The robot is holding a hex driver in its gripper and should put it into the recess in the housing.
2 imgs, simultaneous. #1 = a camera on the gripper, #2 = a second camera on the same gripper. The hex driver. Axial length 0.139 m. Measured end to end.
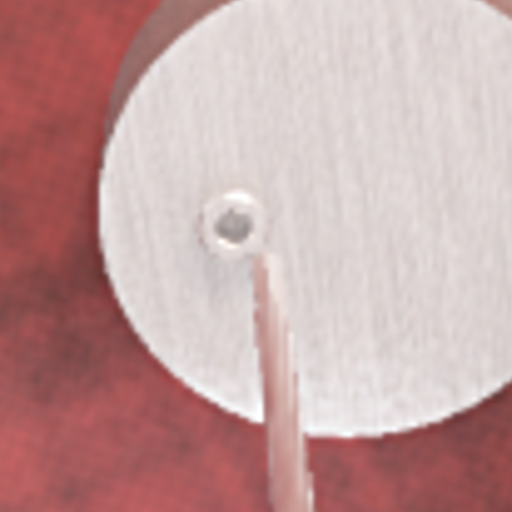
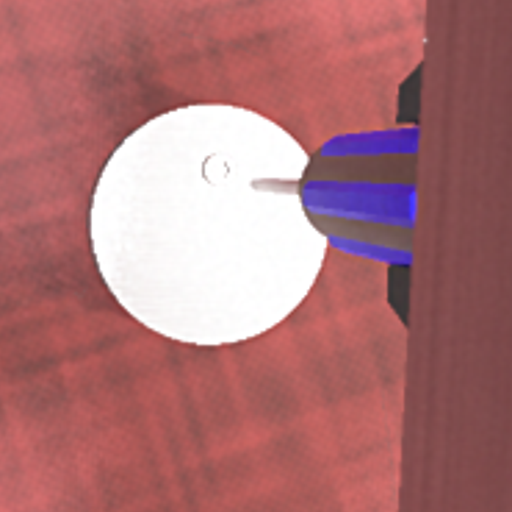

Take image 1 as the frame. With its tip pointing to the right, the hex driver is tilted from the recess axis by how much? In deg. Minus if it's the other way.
-0.5

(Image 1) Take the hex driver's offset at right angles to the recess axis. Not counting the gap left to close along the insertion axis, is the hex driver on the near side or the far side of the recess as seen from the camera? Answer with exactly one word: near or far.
near

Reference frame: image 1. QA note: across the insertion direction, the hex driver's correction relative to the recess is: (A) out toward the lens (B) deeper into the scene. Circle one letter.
B

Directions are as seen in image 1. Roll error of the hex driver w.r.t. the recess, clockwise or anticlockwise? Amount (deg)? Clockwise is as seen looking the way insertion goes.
Unclear from this view: somewhere between 18.0° clockwise and 23.0° anticlockwise. A closer look or another angle would help.

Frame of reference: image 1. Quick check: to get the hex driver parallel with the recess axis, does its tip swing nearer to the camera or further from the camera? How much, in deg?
1.6° further

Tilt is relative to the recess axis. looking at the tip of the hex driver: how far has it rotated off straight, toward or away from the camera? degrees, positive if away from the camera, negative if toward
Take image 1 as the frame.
-1.6°
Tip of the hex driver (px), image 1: (266, 265)
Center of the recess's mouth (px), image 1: (233, 229)
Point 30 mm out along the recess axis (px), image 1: (242, 366)
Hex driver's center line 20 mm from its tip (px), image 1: (277, 370)
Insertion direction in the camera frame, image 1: [0.02, -0.36, 0.93]
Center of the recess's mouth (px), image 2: (221, 169)
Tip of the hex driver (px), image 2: (255, 184)
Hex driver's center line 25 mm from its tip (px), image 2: (279, 186)
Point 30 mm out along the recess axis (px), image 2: (249, 168)
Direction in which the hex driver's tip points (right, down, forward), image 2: [-0.21, -0.06, 0.98]
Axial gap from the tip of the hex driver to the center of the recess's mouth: 18 mm
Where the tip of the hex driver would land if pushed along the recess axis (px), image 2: (238, 184)
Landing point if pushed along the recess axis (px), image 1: (259, 191)

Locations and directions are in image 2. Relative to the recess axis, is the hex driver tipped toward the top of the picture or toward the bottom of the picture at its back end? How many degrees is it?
0.5° down
